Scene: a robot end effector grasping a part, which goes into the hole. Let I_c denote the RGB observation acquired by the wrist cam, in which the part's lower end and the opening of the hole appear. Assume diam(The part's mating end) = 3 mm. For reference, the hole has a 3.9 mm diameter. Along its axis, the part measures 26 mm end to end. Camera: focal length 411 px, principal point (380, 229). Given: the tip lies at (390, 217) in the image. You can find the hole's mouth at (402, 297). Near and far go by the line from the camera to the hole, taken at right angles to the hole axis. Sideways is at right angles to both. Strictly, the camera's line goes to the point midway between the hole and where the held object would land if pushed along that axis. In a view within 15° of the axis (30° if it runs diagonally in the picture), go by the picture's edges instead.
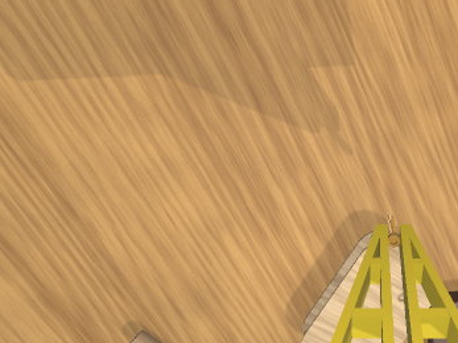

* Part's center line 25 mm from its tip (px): (393, 240)
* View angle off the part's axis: 19°
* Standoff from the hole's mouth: 16 mm
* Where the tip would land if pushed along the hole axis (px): (385, 207)
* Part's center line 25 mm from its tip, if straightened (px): (400, 237)

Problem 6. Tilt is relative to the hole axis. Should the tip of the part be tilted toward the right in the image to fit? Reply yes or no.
no

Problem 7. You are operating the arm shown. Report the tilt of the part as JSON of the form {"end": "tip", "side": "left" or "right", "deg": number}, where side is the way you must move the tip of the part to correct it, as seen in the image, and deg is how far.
{"end": "tip", "side": "left", "deg": 6}

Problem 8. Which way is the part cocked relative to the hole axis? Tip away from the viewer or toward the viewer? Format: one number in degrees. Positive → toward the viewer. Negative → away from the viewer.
0

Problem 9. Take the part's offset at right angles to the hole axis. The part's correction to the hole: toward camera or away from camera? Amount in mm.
Away from camera, 45 mm.

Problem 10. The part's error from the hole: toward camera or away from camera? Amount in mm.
Toward camera, 45 mm.
